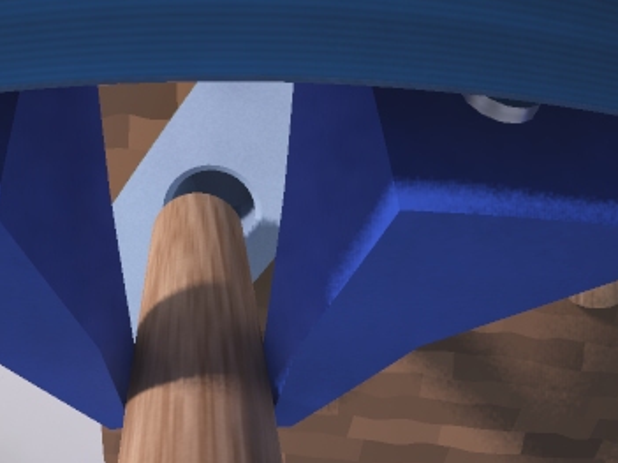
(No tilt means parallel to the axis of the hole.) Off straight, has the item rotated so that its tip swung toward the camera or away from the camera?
Away from the camera
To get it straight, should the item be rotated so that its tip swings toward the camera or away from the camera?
Toward the camera
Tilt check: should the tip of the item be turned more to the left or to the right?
right
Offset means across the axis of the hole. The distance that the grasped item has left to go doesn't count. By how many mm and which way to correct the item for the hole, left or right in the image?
1.2 mm right
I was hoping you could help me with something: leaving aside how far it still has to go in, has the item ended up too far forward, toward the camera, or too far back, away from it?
back
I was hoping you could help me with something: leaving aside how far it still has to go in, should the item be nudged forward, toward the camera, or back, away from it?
forward
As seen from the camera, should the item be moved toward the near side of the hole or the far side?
near
